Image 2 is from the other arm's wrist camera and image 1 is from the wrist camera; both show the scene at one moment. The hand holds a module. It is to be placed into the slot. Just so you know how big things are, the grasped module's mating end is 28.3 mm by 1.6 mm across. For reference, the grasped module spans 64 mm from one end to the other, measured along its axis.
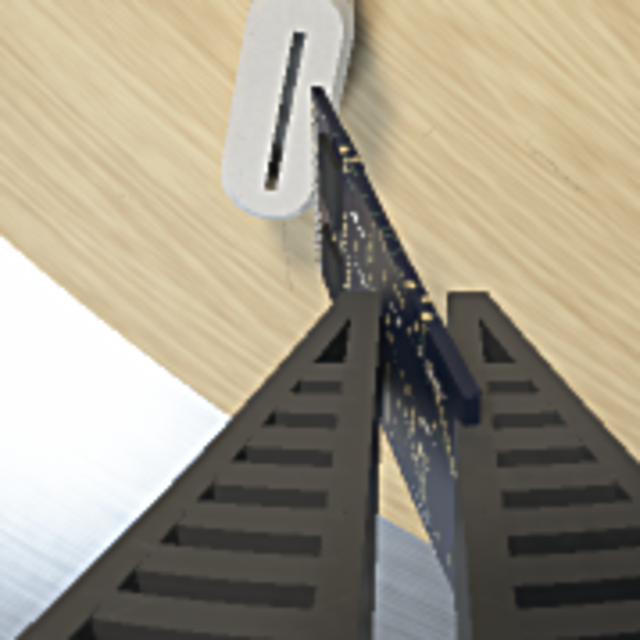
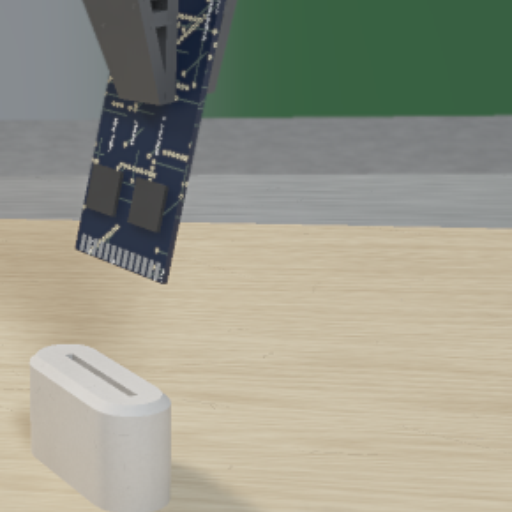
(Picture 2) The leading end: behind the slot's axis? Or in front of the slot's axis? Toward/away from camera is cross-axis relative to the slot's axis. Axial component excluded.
behind
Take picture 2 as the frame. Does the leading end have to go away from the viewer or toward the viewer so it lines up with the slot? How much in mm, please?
4 mm toward
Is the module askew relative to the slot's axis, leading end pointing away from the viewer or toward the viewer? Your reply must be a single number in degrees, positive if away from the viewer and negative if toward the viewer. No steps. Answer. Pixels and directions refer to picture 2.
-6
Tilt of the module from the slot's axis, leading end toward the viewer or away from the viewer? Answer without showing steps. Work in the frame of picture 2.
toward
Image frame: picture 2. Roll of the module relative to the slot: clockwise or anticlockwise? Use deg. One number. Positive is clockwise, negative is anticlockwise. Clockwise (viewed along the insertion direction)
-11
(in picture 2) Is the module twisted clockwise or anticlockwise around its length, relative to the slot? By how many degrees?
11° anticlockwise
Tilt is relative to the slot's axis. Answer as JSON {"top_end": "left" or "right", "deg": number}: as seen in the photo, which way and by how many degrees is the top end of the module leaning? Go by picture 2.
{"top_end": "right", "deg": 11}
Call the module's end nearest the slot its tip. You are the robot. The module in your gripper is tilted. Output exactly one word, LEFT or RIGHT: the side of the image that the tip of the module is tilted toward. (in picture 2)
LEFT
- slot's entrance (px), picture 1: (284, 114)
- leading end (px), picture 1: (318, 175)
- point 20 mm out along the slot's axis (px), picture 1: (276, 170)
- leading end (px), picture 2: (119, 266)
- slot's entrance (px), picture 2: (99, 374)
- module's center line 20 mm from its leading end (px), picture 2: (137, 174)
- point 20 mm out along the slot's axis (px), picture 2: (99, 283)
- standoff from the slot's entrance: 23 mm
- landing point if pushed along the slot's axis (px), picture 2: (119, 367)
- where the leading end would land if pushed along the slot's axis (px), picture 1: (321, 111)
